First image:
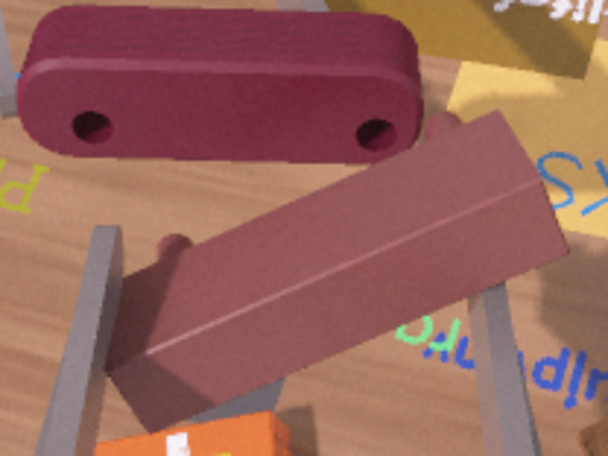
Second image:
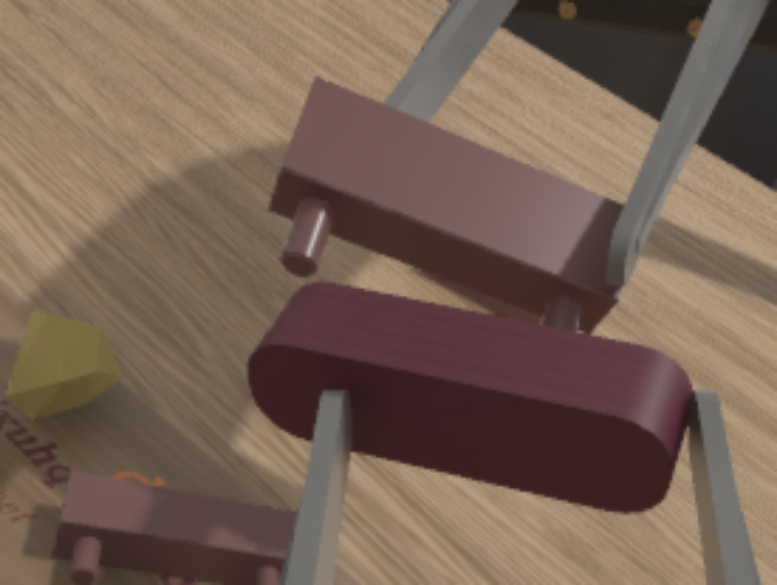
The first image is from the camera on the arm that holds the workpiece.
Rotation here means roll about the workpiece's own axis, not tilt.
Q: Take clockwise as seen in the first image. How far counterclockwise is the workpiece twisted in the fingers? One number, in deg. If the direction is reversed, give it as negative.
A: 26
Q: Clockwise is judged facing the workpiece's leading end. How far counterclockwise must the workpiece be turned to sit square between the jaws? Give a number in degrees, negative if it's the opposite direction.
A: 26
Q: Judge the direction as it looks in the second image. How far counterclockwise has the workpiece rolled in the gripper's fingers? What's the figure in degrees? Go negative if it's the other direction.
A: -26
